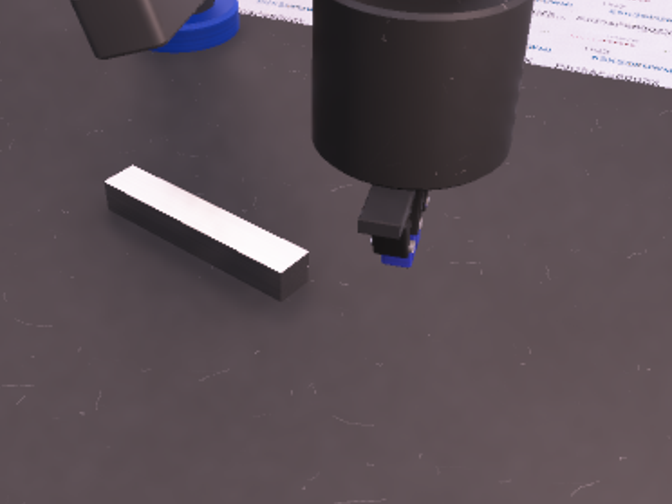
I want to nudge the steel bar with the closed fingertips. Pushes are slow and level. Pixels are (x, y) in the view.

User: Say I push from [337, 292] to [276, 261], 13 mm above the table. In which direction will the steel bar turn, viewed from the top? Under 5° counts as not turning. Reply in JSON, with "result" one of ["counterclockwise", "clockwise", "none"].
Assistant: {"result": "none"}
